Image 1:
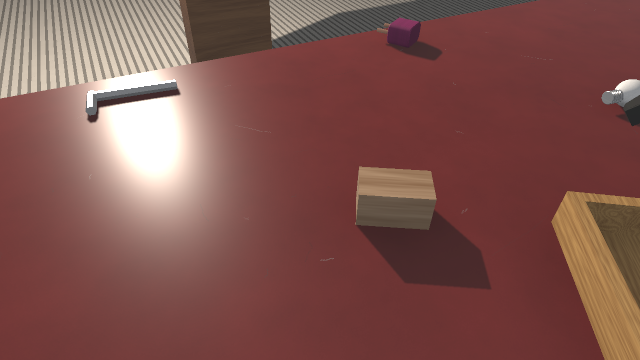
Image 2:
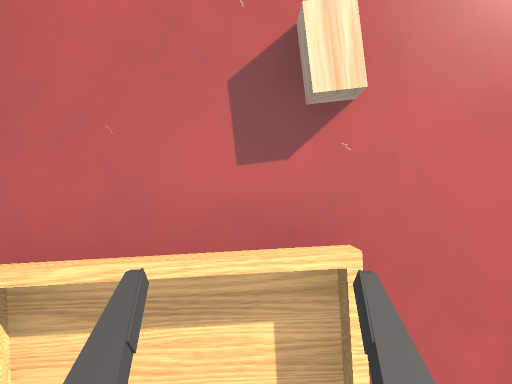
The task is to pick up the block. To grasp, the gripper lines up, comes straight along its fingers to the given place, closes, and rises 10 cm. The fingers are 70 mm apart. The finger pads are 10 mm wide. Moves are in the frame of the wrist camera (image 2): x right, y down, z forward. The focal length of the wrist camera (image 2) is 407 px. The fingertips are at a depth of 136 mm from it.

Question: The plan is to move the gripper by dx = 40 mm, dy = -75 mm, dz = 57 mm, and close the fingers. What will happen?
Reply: The fingers miss it, and close on air.
